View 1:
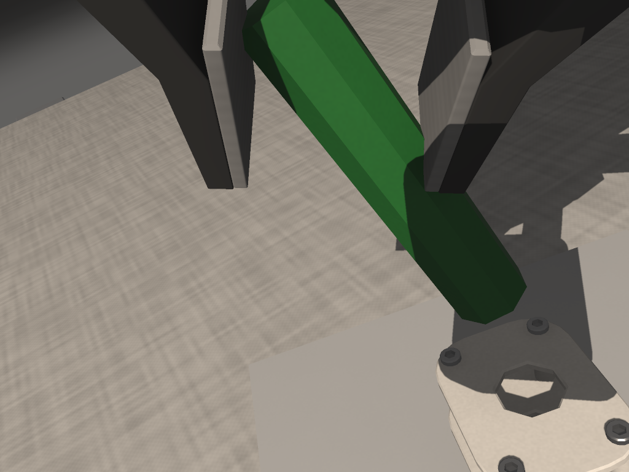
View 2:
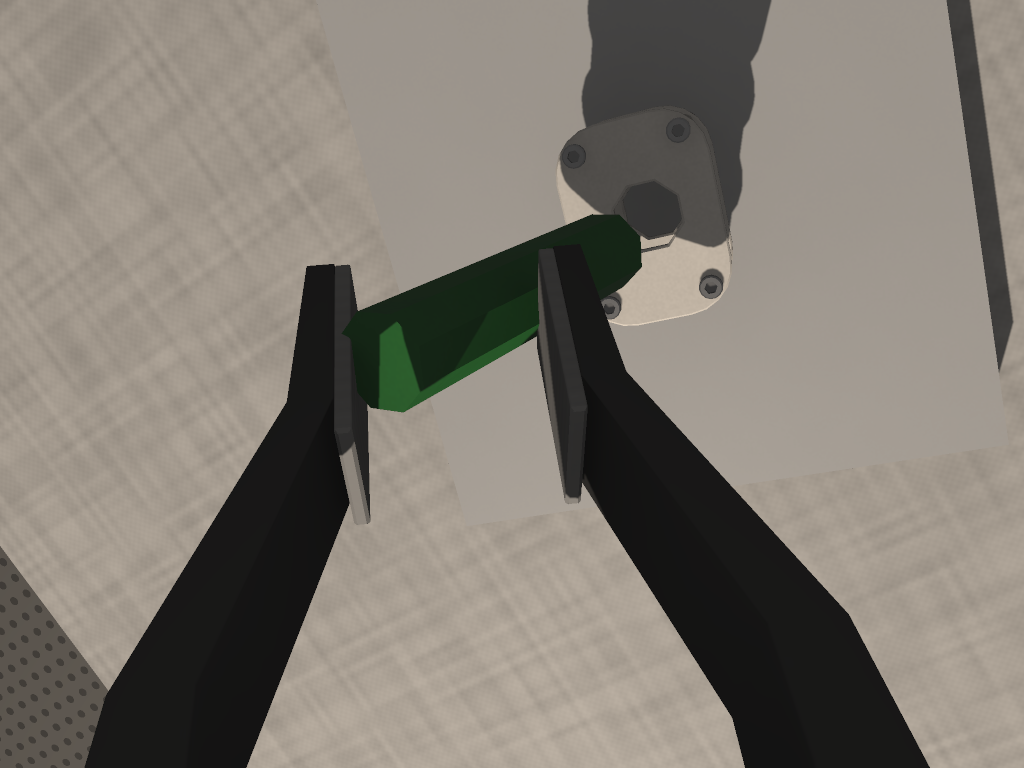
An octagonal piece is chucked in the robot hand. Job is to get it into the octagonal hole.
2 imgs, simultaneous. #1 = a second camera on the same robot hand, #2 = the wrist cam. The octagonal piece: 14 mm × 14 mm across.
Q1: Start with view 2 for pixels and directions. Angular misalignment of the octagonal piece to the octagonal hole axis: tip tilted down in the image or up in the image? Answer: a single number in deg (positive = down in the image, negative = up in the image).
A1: -4
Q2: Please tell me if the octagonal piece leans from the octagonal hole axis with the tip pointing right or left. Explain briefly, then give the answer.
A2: Tip at (607, 250)
50 mm back along its center line: (461, 322)
If it were straight, that would be at (563, 310)
The difference has a component of 106.0 px left
At about 6.58 px/mm, that's 106.0 / 6.58 = 16.1 mm
Its rear end leans asin(16.1 / 50) = 19° that way, so its tip points right
So: right
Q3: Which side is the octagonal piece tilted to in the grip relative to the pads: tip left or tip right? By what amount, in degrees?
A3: right, 37°
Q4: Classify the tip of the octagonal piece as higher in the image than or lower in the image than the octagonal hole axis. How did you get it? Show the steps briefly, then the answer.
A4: Tip at (607, 250), octagonal hole at (647, 216)
Gap along the axis ≈ 31.6 mm
Pushed straight in, it lands at (626, 226)
Its miss has a component of 10.4 px down in the image
Scale that way ≈ 4.57 px/mm
Offset = 10.4 / 4.57 = 2.3 mm
So: lower
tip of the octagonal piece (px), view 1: (490, 293)
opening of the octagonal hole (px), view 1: (529, 387)
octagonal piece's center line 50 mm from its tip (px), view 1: (348, 103)
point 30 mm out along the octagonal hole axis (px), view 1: (513, 287)
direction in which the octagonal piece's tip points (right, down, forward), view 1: [0.59, 0.65, 0.48]
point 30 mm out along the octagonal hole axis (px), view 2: (633, 238)
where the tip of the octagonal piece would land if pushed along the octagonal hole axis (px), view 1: (510, 398)
